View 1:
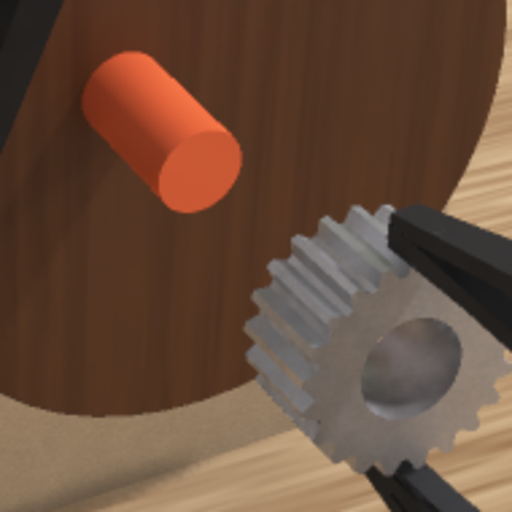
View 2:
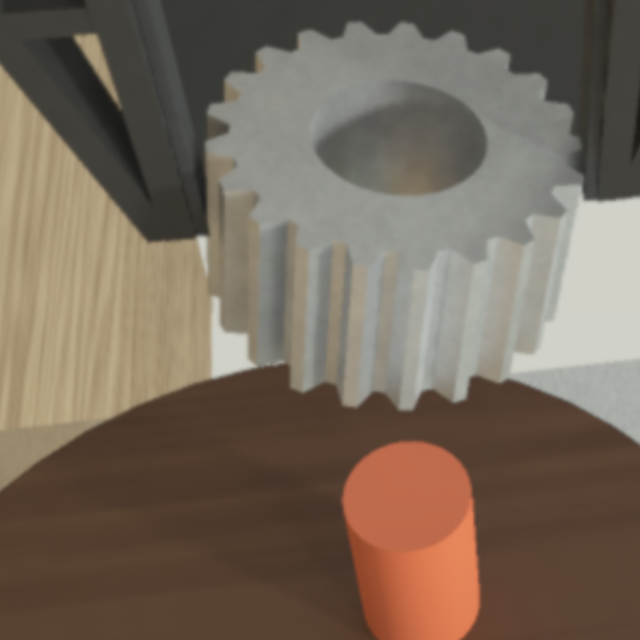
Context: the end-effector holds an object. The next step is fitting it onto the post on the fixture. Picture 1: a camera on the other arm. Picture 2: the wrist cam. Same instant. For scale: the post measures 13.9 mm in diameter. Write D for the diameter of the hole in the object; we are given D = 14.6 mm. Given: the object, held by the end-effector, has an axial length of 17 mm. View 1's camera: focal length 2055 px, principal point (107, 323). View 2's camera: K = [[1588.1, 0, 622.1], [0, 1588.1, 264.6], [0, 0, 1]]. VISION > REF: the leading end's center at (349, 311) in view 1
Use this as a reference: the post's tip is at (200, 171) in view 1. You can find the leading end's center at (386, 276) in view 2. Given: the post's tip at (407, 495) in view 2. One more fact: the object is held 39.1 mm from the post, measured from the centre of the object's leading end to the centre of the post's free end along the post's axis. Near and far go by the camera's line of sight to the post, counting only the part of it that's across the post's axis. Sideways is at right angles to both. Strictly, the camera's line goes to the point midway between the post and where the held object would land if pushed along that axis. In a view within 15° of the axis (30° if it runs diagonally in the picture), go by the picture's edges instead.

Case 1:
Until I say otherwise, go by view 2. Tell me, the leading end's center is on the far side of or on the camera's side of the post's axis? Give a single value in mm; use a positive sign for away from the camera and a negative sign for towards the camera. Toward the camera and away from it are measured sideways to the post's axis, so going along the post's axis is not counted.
-0.8
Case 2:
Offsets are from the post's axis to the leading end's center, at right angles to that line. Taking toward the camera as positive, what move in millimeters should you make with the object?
-0.8 mm
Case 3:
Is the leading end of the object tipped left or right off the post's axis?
left
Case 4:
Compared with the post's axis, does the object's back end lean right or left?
right
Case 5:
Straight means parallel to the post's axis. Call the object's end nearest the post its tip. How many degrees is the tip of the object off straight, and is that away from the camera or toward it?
5°, toward the camera
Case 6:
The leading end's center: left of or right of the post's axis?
right
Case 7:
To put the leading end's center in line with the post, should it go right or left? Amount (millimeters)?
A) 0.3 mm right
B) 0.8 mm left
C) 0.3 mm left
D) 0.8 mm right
B
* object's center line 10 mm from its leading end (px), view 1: (386, 345)
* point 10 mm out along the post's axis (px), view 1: (234, 206)
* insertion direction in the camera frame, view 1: [-0.46, -0.55, 0.70]
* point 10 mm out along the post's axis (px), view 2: (400, 445)
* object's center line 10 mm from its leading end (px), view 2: (394, 194)
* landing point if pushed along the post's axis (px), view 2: (415, 500)
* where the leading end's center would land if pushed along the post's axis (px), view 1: (205, 165)
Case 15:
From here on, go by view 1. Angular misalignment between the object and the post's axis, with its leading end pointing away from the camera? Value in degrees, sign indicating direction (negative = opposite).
10
